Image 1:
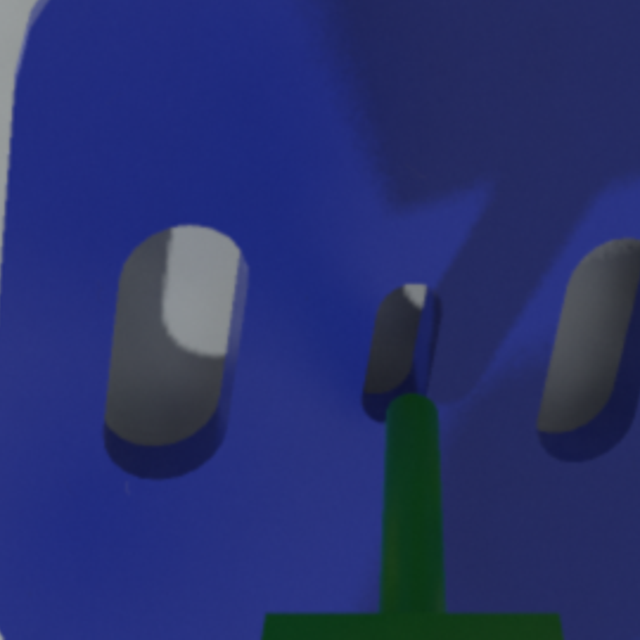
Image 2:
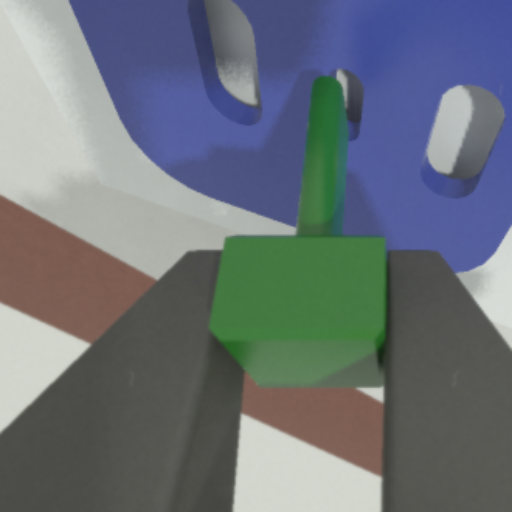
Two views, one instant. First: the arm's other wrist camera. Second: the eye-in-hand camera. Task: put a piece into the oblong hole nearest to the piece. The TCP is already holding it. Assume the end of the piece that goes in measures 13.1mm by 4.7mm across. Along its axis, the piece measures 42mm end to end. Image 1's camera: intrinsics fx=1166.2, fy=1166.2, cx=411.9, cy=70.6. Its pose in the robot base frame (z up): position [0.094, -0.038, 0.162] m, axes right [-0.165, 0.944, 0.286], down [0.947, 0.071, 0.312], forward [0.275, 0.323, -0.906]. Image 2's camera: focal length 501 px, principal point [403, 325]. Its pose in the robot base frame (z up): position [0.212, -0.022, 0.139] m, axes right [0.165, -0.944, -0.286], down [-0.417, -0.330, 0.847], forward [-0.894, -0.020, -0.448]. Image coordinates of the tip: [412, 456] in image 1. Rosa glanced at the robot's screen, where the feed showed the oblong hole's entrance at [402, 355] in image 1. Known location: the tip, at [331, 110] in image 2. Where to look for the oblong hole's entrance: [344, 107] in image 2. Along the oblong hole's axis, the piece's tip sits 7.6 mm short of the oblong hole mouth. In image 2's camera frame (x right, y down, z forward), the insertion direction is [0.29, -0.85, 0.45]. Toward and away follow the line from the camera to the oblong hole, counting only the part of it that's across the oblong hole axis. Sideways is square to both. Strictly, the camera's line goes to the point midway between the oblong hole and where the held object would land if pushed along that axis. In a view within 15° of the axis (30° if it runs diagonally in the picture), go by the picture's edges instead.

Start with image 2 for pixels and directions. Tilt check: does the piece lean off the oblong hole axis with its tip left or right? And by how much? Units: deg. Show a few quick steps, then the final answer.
Tip at [331, 110]
30 mm back along its center line: [317, 278]
If it were straight, that would be at [249, 263]
The difference has a component of 66.3 px right
At about 7.96 px/mm, that's 66.3 / 7.96 = 8.3 mm
Its tail end leans asin(8.3 / 30) = 16° that way, so its tip points left
So: Left, 16°
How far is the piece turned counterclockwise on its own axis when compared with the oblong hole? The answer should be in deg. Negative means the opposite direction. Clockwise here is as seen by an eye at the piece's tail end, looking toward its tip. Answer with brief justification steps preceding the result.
Across its tip, its midline runs from [316, 110] to [346, 110]
Matched to the oblong hole, that would run from [316, 108] to [346, 112]
So it's rolled about 9° counterclockwise
So: +9
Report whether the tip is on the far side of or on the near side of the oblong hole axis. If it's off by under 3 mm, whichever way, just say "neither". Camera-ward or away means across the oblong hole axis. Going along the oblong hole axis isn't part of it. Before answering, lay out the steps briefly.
Image 2: tip at [331, 110], oblong hole at [344, 107]
Image 1: tip at [412, 456], oblong hole at [402, 355]
Let g be the gap along the axis, d the offset away from image 2's camera, and s the offset to the right in image 2
s ≈ -1.5 mm
In image 2 it looks 1.4 mm out along the axis: 0.7 g + 0.71 d + 0.01 s = 1.4
In image 1 it looks 8.1 mm out along the axis: 0.59 g - 0.5 d - 0.63 s = 8.1
Solving: g = 7.5 mm, d = -5.4 mm
So: Near side
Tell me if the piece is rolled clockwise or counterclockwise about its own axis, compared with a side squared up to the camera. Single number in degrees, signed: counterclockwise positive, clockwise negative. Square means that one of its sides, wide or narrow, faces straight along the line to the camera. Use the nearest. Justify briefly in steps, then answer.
Across its tip, its midline runs from [316, 110] to [346, 110]
Square to the camera, that would run from [316, 108] to [346, 113]
So it's rolled about 11° counterclockwise
So: +11
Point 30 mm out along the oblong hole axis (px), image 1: [520, 582]
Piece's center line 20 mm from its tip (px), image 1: [412, 619]
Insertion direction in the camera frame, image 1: [-0.29, -0.31, 0.91]
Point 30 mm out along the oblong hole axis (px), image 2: [274, 242]
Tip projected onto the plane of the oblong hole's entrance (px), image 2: [347, 80]
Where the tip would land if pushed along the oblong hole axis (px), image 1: [389, 407]
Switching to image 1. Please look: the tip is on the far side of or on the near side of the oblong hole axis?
Far side
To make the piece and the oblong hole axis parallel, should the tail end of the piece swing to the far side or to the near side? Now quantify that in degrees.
Far side, 9°
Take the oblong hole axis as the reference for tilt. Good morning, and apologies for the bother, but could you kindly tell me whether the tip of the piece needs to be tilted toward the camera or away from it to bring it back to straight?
Toward
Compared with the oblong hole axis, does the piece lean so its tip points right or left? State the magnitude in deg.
Right, 14°
